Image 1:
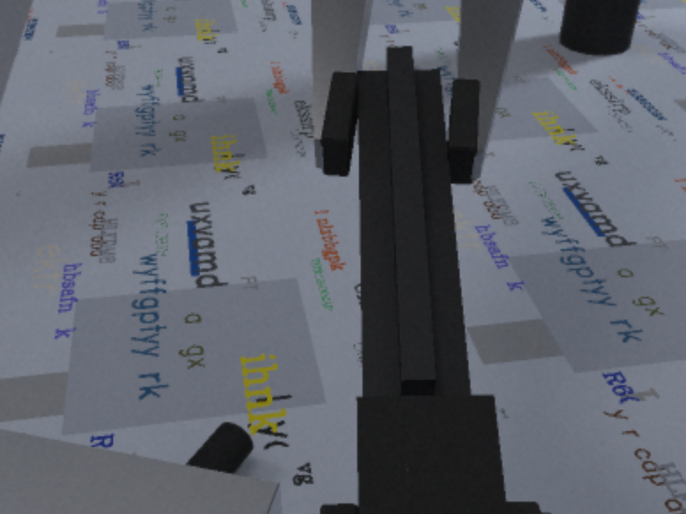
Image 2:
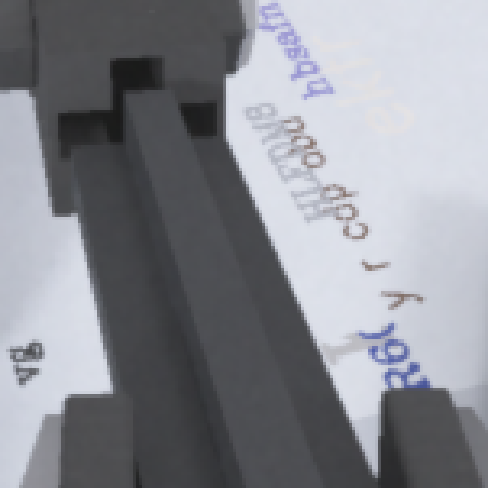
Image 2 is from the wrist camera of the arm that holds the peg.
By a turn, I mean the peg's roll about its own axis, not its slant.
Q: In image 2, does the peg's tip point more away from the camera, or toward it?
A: Away

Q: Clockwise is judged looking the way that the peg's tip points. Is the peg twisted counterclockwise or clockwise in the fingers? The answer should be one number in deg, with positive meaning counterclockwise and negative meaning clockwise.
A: 0
